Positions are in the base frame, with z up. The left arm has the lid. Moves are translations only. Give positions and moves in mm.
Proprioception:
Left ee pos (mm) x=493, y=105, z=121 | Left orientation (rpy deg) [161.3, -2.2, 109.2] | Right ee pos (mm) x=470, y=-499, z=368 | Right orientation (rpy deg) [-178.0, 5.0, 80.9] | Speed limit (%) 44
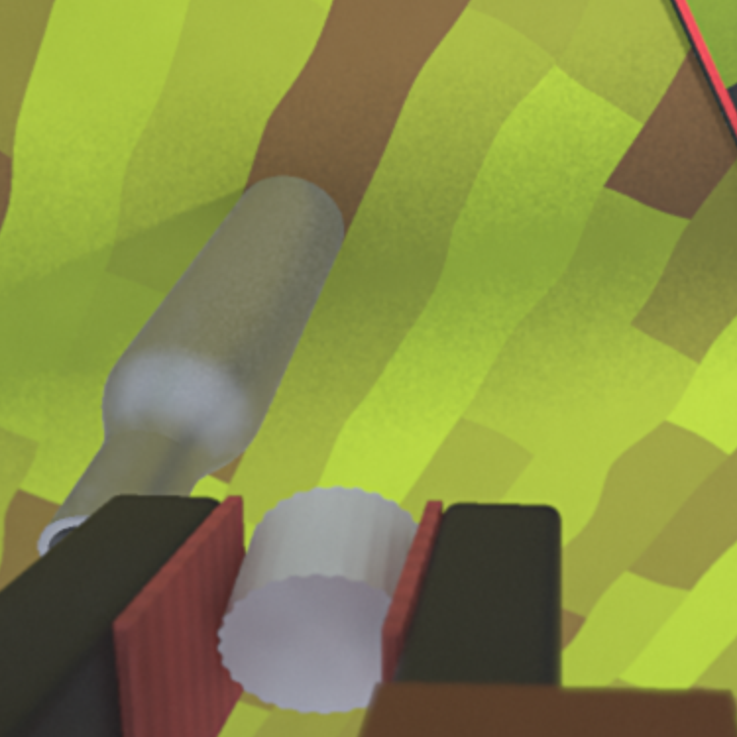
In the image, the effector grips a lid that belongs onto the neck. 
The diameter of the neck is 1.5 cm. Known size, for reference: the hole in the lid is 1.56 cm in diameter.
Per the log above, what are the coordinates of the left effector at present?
x=493, y=105, z=121
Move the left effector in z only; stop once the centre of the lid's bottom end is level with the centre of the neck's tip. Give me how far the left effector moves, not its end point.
x=0, y=0, z=-11
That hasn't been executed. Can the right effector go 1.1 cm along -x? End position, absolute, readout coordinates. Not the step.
x=459, y=-499, z=368
